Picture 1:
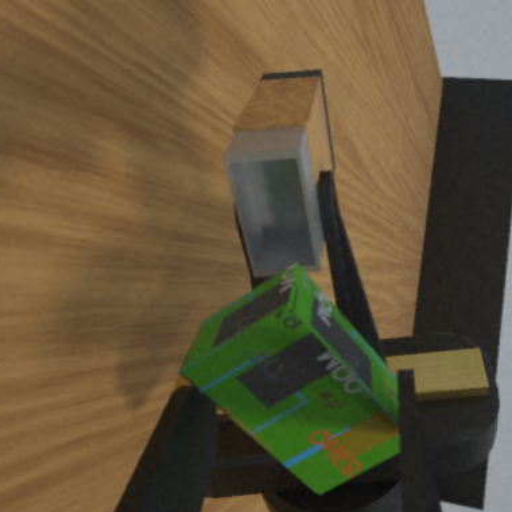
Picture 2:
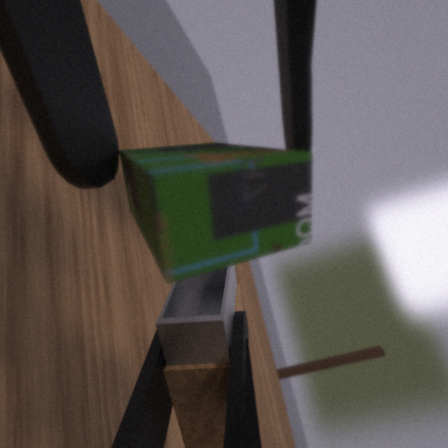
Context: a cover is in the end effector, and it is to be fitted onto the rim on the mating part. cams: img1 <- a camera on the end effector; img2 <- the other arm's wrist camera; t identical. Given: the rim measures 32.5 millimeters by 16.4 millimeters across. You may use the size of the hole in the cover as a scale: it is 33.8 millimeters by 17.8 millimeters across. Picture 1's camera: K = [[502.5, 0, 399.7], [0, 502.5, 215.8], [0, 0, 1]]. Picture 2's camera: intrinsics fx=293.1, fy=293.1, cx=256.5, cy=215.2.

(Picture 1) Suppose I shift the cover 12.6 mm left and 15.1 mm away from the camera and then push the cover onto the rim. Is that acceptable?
Not yet. That move goes the wrong way. Swing the cover's tail end 6° away from the camera, pivoting on its leading end. Roll it 29° clockwise, as seen from its tail end. Move the cover 12.6 mm left and 15.1 mm toward the camera. Then push it straight on.
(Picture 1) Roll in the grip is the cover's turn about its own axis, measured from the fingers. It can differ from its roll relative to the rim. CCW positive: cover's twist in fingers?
+29°
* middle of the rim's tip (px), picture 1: (275, 217)
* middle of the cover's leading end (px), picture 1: (310, 356)
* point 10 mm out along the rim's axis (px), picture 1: (268, 241)
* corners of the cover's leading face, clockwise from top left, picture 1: (201, 321), (296, 261), (408, 388), (322, 436)
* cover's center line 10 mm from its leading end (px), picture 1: (306, 392)
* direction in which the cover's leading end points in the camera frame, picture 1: [-0.09, -0.41, 0.91]
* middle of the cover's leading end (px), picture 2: (203, 224)
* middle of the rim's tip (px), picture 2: (200, 281)
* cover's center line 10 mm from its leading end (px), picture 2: (197, 174)
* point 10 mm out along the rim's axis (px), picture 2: (195, 251)
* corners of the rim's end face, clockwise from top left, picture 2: (185, 253), (232, 250), (223, 320), (155, 324)
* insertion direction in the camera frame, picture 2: [0.07, 0.91, 0.40]
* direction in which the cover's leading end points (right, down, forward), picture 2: [0.05, 0.95, 0.31]
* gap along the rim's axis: 26.3 mm
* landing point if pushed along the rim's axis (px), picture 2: (219, 326)
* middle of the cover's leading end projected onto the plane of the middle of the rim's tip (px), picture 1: (319, 277)
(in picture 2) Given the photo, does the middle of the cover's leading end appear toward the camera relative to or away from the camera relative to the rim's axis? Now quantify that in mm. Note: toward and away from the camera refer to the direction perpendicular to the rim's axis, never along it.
toward, 19.5 mm
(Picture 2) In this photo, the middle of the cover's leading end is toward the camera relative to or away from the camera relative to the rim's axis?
toward
